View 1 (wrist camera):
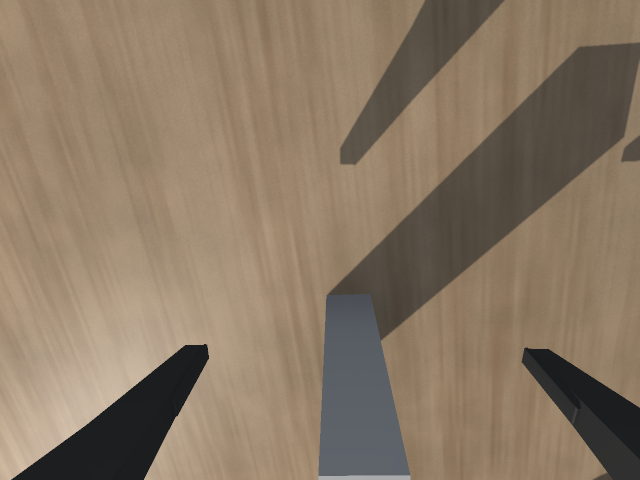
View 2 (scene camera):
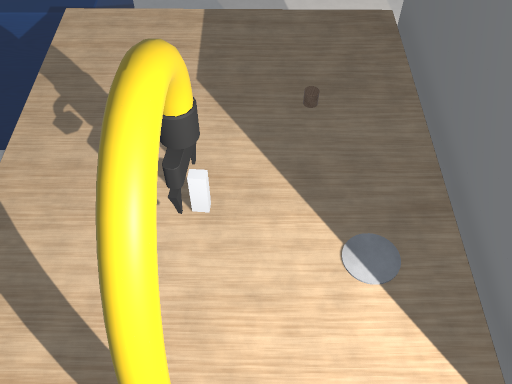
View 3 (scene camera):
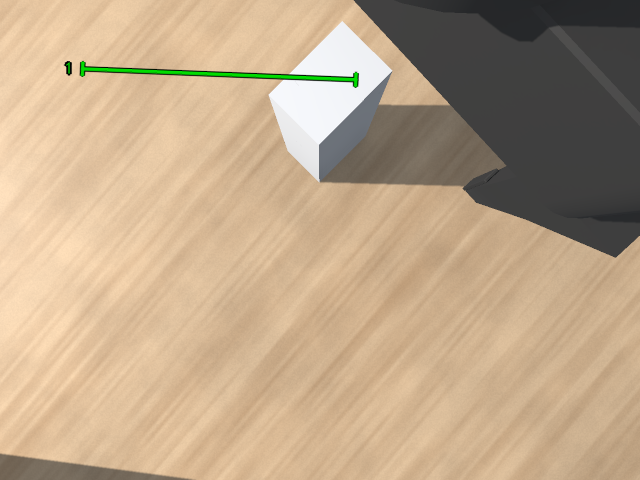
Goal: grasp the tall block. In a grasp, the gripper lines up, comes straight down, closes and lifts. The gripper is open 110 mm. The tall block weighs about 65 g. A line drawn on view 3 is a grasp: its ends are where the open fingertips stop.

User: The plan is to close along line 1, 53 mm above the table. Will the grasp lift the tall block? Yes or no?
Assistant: No
